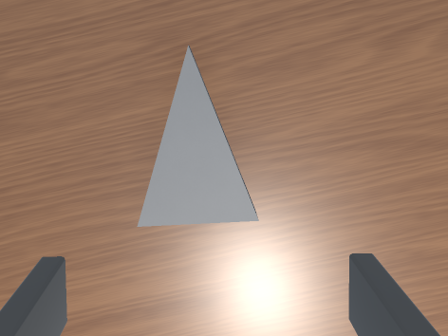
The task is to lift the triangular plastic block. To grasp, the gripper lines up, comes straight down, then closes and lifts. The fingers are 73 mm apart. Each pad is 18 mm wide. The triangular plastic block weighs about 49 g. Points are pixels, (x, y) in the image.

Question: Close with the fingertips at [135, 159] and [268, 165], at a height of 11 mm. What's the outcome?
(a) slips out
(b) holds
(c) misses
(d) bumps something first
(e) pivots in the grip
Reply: b
